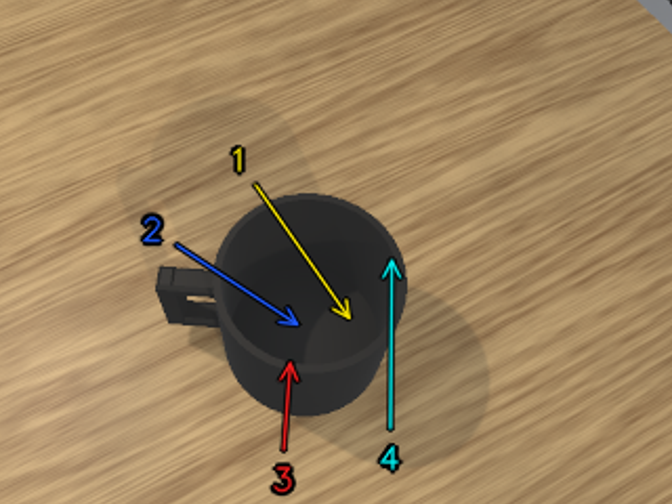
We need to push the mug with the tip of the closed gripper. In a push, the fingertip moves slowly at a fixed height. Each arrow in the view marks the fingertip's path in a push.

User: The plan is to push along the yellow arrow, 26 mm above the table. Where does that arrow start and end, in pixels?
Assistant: From (255, 184) to (348, 317)

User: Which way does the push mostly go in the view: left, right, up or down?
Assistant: down

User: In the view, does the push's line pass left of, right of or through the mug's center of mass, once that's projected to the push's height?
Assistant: Right of it

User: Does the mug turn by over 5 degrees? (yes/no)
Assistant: yes
